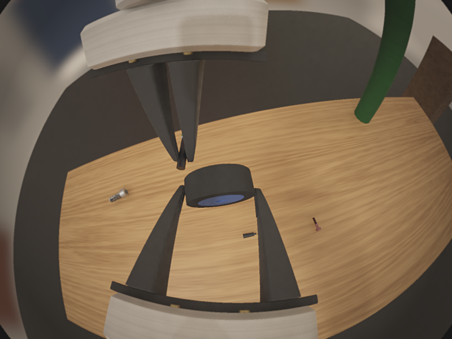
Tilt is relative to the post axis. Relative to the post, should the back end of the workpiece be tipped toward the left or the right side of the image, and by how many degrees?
Toward the left side, 12 degrees
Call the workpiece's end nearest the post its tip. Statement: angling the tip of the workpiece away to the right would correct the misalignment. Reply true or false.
true
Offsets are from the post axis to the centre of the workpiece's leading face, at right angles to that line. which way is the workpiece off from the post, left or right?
right
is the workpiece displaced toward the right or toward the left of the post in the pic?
toward the right
